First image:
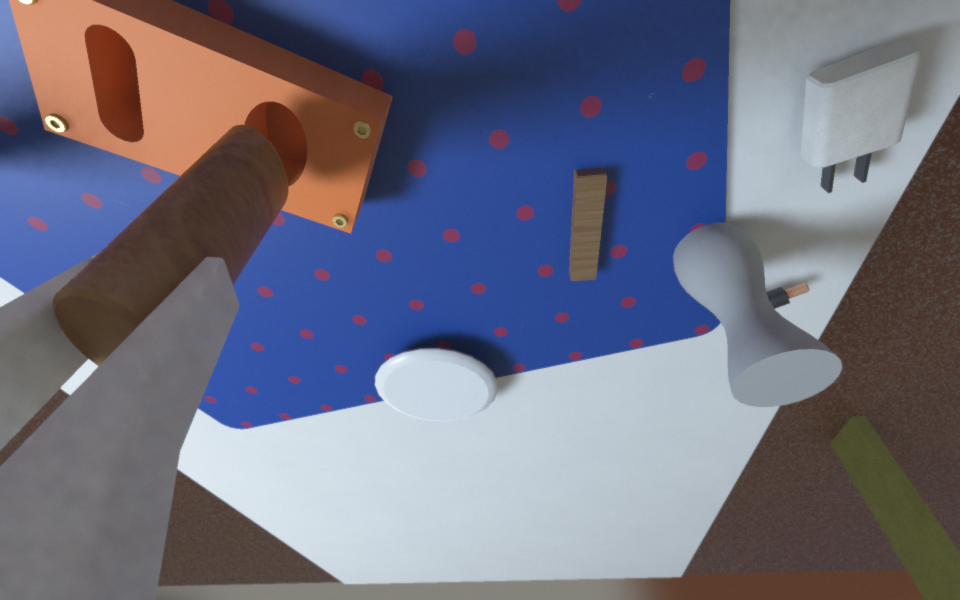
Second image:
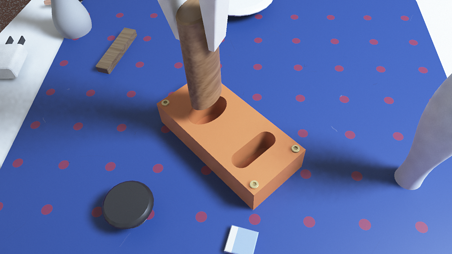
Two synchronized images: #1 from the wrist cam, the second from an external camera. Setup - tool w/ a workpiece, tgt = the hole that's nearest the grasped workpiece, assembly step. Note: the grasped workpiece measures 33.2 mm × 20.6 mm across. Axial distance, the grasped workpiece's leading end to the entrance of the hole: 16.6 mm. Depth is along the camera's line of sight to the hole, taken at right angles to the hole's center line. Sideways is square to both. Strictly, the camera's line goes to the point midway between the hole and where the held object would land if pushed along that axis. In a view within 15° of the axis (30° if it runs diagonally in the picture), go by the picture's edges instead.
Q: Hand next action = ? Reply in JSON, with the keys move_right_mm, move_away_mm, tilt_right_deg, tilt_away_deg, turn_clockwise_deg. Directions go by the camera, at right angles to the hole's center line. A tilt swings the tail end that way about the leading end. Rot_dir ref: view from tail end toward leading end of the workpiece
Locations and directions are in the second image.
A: {"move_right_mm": -0.3, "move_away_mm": -0.3, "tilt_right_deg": 0, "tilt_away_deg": 0, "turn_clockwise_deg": 19}
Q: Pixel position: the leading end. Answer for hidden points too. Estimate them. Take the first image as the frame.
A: (258, 169)
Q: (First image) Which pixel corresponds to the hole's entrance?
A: (275, 148)
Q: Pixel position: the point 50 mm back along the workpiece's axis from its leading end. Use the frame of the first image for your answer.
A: (186, 258)
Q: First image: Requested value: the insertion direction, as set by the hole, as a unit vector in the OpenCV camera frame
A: [0.02, -0.70, 0.72]
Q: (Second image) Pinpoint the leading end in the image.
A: (206, 95)
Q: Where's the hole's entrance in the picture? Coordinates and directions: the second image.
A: (207, 109)
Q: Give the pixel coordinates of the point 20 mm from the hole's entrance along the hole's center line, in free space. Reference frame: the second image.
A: (205, 93)
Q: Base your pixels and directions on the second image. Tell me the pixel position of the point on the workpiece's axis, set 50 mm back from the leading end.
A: (200, 46)
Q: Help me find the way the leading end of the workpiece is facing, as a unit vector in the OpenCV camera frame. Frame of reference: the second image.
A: [0.04, 0.59, 0.80]
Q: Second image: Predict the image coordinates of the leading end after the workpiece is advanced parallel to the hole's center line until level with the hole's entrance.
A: (208, 109)
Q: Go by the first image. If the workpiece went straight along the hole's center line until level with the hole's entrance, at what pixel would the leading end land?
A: (275, 149)
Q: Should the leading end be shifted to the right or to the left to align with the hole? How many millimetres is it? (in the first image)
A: Left, 0.2 mm
